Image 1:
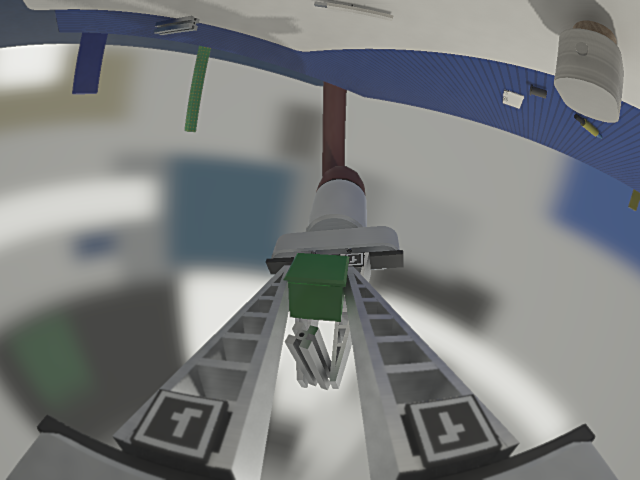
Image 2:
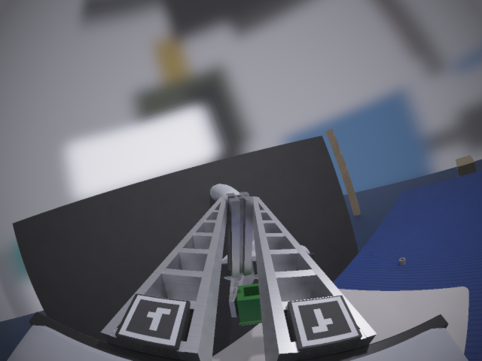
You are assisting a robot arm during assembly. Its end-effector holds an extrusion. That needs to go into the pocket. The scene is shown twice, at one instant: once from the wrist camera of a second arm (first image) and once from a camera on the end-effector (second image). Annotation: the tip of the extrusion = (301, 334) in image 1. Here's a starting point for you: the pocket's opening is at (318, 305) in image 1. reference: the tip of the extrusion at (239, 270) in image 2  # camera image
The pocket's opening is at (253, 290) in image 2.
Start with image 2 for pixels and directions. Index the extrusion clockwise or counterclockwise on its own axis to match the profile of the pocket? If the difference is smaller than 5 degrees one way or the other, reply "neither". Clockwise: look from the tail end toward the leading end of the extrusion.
Clockwise
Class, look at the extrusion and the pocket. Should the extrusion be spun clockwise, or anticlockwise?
clockwise
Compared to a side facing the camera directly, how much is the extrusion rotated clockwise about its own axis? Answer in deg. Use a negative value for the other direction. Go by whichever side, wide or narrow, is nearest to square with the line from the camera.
-17
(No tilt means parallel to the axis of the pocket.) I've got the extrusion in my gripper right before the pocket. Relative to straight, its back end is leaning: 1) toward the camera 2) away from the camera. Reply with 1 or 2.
1
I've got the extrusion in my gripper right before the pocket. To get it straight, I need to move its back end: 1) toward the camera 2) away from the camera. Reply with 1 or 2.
2
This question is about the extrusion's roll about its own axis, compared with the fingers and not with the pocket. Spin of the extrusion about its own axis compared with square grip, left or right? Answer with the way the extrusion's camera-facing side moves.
Right
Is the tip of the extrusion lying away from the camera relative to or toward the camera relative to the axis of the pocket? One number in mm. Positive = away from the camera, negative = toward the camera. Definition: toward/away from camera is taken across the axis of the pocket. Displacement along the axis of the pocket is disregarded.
+6
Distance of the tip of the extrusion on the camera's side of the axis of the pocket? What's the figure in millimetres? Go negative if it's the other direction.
-6
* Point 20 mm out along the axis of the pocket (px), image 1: (318, 333)
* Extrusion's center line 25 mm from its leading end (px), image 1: (311, 355)
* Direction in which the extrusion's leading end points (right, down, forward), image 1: [-0.19, -0.77, -0.61]
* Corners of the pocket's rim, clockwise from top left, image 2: (243, 287), (262, 285), (264, 294), (243, 296)
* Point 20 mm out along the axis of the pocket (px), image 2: (250, 268)
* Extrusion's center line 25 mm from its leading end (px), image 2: (239, 245)
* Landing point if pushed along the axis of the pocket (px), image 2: (242, 289)
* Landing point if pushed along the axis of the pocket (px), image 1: (300, 309)
